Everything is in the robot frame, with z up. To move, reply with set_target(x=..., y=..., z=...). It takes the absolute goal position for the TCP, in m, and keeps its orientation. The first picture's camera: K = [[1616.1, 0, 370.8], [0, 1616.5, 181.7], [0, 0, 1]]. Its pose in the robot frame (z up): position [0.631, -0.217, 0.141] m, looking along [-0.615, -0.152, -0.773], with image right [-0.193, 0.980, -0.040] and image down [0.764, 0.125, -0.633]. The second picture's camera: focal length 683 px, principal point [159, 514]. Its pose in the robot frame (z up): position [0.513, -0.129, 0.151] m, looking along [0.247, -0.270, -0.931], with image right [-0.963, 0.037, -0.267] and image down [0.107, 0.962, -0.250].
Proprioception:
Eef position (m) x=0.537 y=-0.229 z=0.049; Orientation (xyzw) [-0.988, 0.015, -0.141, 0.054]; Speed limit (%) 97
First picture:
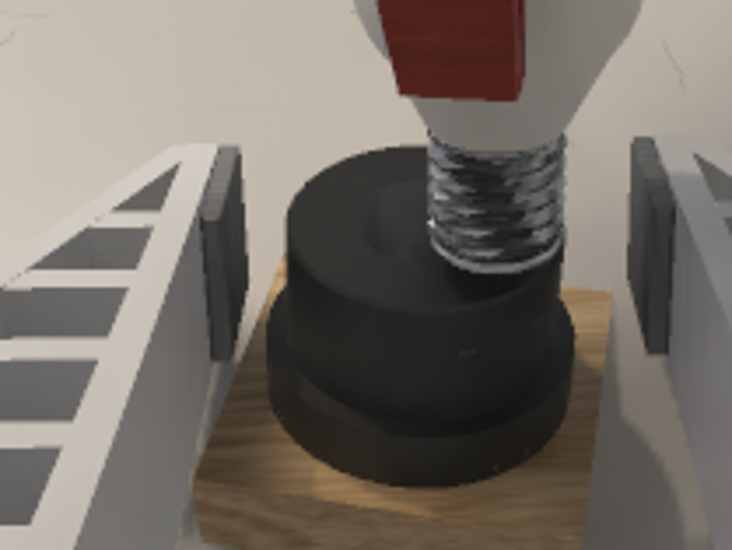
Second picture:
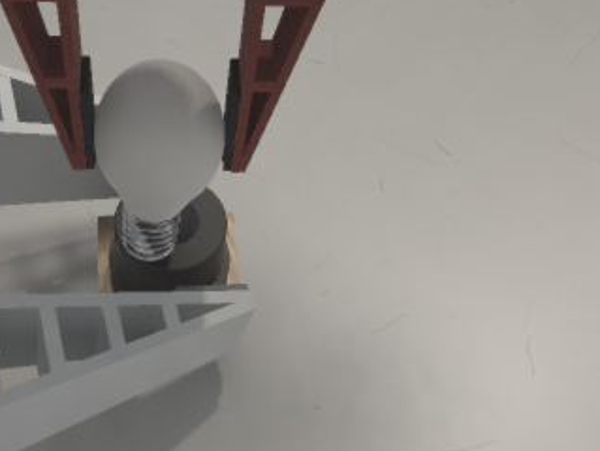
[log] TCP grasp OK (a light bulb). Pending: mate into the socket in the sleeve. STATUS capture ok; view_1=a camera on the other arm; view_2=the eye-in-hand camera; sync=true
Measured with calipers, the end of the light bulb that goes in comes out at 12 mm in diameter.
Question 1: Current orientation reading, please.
[-0.988, 0.015, -0.141, 0.054]

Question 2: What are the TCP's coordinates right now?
x=0.537 y=-0.229 z=0.049

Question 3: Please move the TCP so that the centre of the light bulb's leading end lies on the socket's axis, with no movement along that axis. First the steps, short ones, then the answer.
Now at x=0.537 y=-0.229 z=0.049
Move by x=-0.005 y=-0.007 z=-0.001
x: 0.537 - 0.005 = 0.532
y: -0.229 - 0.007 = -0.236
z: 0.049 - 0.001 = 0.048
Final answer: set_target(x=0.532, y=-0.236, z=0.048)
